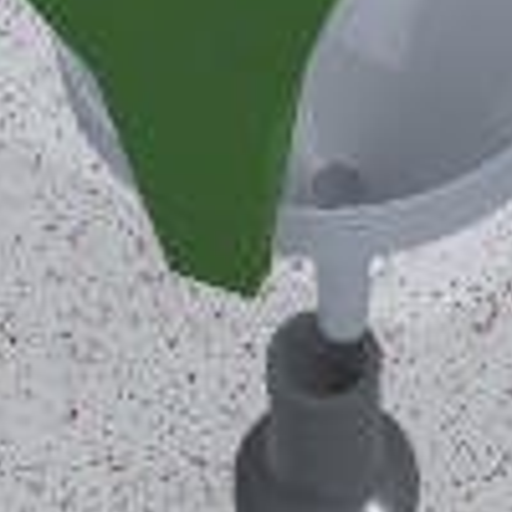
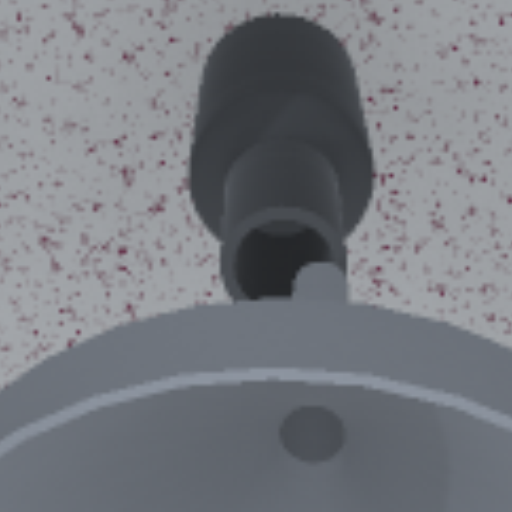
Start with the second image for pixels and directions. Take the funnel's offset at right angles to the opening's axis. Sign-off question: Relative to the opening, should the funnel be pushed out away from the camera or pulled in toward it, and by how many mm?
In toward the camera, 1.3 mm
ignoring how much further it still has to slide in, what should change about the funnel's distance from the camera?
make it closer
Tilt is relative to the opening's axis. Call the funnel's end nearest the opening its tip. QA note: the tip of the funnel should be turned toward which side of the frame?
Left
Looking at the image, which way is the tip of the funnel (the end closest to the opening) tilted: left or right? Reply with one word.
right
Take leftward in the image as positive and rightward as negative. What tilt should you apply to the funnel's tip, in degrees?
3°
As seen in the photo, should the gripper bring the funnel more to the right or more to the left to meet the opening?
It should bring it more to the left.
